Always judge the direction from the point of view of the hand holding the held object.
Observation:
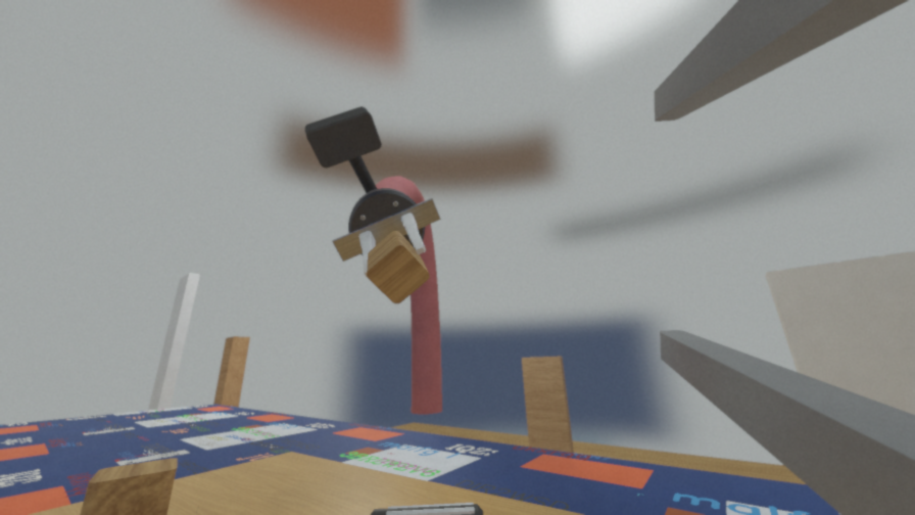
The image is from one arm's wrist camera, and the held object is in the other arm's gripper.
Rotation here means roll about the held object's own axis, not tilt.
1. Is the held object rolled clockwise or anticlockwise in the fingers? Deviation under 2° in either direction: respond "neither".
Clockwise
